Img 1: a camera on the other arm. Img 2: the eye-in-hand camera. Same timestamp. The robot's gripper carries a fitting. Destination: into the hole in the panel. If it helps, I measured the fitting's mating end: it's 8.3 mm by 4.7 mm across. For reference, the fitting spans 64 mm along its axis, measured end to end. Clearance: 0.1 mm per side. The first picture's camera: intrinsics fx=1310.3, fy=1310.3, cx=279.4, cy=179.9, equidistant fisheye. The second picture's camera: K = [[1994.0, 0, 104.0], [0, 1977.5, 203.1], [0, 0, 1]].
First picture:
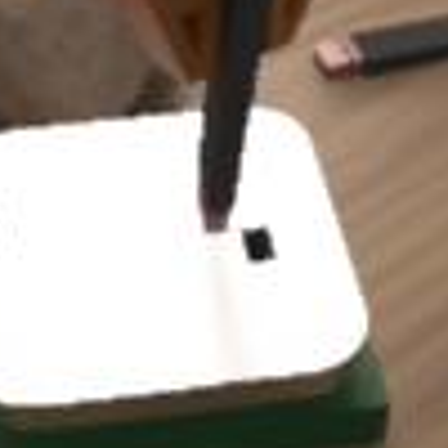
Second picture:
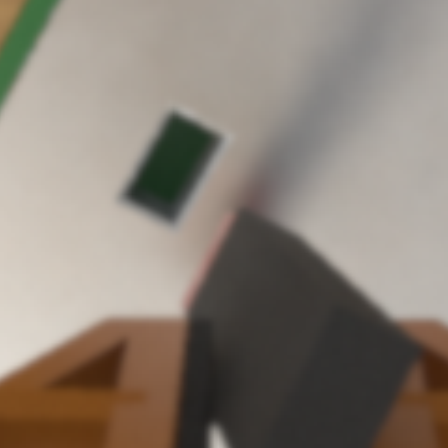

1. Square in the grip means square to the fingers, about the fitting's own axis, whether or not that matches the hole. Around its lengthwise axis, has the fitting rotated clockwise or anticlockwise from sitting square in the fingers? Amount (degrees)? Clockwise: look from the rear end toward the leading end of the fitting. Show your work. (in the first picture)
Across its leading end, its midline runs from [198, 218] to [223, 215]
Square in the fingers, that would run from [201, 222] to [221, 211]
So it's rolled about 27° clockwise
Answer: 27° clockwise
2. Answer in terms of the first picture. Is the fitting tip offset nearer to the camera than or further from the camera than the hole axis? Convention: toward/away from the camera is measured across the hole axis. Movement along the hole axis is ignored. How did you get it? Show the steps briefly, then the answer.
The first picture: leading end at [211, 216], hole at [258, 244]
The second picture: leading end at [229, 270], hole at [173, 168]
Let g be the gap along the axis, d the offset away from the first picture's camera, and s the offset to the right in the first picture
s ≈ -8.3 mm
In the first picture it looks 4.5 mm out along the axis: 0.71 g + 0.7 d + 0.02 s = 4.5
In the second picture it looks 3.6 mm across the axis (right is positive): -0.71 d - 0.71 s = 3.6
Solving: g = 3.4 mm, d = 3.2 mm
Answer: further
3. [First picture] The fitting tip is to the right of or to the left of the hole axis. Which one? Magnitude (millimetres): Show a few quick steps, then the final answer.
Leading end at [211, 216], hole at [258, 244]
Gap along the axis ≈ 3.3 mm
Pushed straight in, it lands at [211, 230]
Its miss has a component of 47.4 px to the left
Scale that way ≈ 5.73 px/mm
Offset = 47.4 / 5.73 = 8.3 mm
Answer: 8.3 mm left
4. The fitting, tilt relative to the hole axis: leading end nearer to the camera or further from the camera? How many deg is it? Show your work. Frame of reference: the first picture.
If it were straight, the fitting would be seen about 46° from end-on
It's seen about 38° from end-on
Its rear end leans 46 - 38 = 8° nearer to the camera, so its leading end points further from the camera
Answer: 8° further
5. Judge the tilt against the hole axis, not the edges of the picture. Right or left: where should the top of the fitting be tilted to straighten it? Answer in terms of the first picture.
left
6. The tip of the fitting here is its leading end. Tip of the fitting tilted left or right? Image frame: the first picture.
Left
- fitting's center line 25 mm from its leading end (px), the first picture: [224, 120]
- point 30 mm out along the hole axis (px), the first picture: [263, 109]
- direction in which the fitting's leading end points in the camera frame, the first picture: [-0.13, 0.63, 0.77]
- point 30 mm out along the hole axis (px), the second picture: [184, 271]
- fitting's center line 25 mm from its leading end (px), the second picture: [258, 311]
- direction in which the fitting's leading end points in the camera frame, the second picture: [-0.02, -0.08, 1.00]
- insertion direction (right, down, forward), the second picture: [0.01, -0.25, 0.97]
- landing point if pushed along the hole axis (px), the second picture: [227, 259]
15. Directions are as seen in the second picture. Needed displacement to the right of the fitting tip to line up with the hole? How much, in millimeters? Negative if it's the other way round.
-4.4
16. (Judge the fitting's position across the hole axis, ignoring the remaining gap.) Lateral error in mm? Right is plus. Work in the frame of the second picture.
4.4 mm
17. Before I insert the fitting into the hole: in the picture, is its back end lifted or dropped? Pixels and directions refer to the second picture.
Lifted
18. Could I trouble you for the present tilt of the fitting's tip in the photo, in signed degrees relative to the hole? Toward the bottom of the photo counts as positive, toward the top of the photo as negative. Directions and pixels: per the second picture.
+10°
